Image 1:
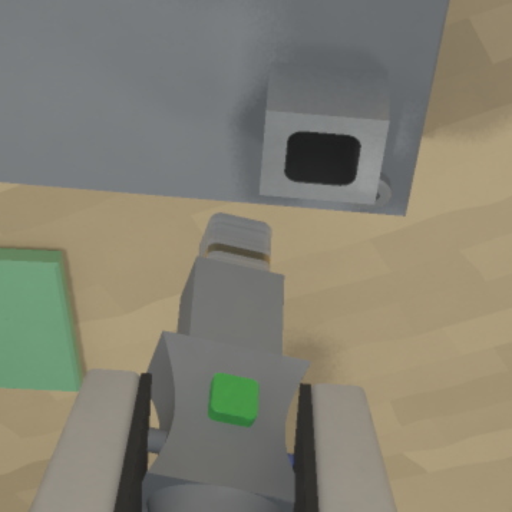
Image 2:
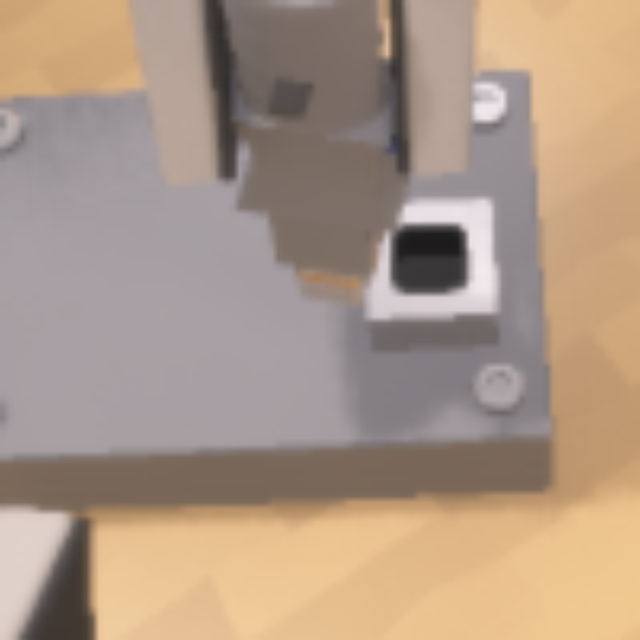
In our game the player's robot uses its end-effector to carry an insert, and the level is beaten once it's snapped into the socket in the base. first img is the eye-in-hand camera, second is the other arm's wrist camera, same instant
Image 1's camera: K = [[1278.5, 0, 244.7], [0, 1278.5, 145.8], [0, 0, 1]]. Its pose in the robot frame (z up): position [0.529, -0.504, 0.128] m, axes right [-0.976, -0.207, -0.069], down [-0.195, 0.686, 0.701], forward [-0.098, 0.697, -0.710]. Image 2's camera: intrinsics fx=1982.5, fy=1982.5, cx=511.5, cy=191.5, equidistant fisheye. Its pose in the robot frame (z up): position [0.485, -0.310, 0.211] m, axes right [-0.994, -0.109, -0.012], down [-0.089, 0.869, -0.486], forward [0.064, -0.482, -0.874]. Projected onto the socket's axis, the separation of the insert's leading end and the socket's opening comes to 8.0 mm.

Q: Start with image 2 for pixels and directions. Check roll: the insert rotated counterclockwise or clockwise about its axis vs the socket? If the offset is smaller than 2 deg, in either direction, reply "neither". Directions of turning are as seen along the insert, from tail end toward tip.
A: clockwise

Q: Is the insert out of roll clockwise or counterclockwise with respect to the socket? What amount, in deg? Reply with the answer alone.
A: 13.0 deg clockwise

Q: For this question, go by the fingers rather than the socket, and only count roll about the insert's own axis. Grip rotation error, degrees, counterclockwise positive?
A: -13.0°

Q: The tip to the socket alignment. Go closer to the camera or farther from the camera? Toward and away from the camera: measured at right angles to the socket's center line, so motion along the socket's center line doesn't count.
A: farther

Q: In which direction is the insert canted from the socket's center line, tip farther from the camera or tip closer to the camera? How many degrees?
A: 0.6 deg closer
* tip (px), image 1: [235, 236]
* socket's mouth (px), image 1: [322, 159]
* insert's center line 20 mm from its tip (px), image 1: [225, 384]
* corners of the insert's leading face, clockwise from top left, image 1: [212, 209], [274, 223], [256, 262], [196, 249]
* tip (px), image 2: [338, 273]
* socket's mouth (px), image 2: [429, 258]
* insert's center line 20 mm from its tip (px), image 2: [324, 173]
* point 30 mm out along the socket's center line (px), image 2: [414, 110]
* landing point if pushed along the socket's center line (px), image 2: [345, 307]
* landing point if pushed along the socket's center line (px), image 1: [240, 184]

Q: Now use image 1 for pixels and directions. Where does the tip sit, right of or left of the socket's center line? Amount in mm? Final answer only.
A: 9.2 mm left

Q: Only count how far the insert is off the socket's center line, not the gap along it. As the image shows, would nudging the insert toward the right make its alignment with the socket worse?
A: No
